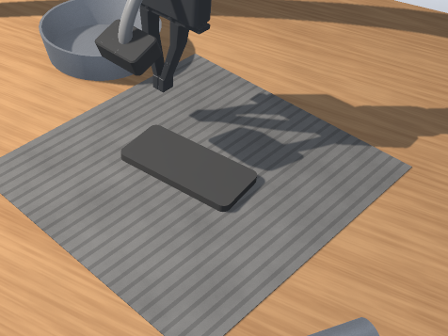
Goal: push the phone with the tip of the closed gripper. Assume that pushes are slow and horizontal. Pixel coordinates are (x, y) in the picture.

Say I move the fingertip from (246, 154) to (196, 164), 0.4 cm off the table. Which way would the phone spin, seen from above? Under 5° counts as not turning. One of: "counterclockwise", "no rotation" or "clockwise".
clockwise
